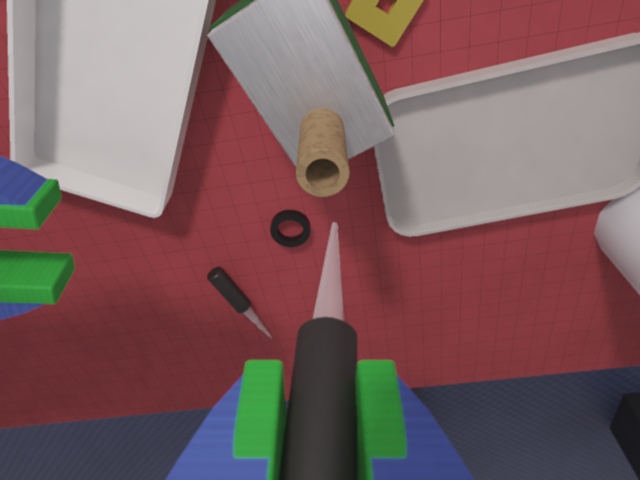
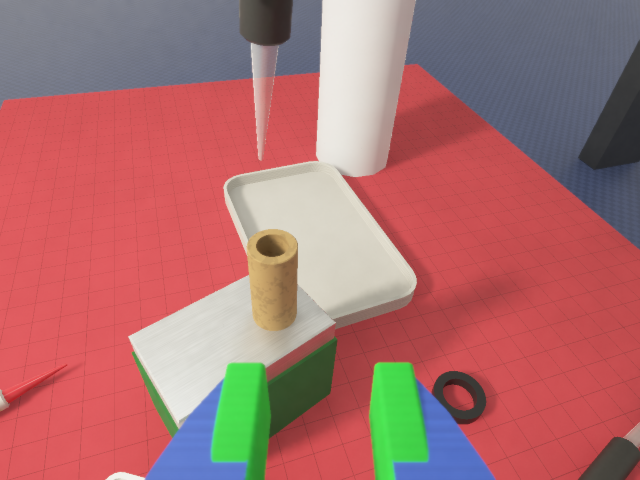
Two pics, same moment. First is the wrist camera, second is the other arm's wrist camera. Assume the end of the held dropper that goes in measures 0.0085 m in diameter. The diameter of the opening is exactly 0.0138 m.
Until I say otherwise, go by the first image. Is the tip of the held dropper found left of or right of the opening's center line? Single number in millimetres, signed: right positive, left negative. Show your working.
Tip at (334, 224), opening at (322, 174)
Gap along the axis ≈ 40.4 mm
Pushed straight in, it lands at (331, 167)
Its miss has a component of 9.4 px right
Scale that way ≈ 2.5 px/mm
Offset = 9.4 / 2.5 = 3.8 mm
Answer: 3.8

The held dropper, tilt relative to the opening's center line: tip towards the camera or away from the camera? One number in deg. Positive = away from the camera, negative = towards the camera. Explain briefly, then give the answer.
If it were straight, the held dropper would be seen about 34° from end-on
It's seen about 38° from end-on
Its rear end leans 38 - 34 = 4° away from the camera, so its tip points towards the camera
Answer: -4

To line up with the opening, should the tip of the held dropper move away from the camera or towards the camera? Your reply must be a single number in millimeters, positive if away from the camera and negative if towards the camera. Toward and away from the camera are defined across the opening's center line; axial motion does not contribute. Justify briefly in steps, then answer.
The first image: tip at (334, 224), opening at (322, 174)
The second image: tip at (260, 158), opening at (272, 245)
Let g be the gap along the axis, d the offset away from the first image's camera, and s the offset to the right in the first image
s ≈ 3.8 mm
In the first image it looks 16.2 mm out along the axis: 0.47 g + 0.88 d - 0.02 s = 16.2
In the second image it looks 31.5 mm out along the axis: 0.72 g + 0.06 d + 0.69 s = 31.5
Solving: g = 40.4 mm, d = -3.1 mm
Answer: 3.1

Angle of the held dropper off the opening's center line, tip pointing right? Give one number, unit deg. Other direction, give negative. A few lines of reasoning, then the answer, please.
Tip at (334, 224)
50 mm back along its center line: (326, 354)
If it were straight, that would be at (340, 346)
The difference has a component of 14.6 px left
At about 4.27 px/mm, that's 14.6 / 4.27 = 3.4 mm
Its rear end leans asin(3.4 / 50) = 4° that way, so its tip points right
Answer: 4
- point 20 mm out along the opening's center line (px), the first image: (322, 199)
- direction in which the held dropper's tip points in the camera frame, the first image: [0.07, -0.64, 0.76]
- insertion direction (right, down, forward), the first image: [0.00, -0.59, 0.81]
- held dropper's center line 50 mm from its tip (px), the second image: (265, 14)
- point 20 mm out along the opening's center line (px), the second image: (271, 208)
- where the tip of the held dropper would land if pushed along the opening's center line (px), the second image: (264, 239)

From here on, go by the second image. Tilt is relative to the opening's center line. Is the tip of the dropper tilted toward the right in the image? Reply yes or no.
no

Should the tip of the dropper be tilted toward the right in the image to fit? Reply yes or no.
yes

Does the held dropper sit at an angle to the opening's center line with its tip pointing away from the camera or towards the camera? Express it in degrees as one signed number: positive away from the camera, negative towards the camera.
4

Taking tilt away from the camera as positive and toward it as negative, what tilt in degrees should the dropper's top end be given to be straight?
+4°
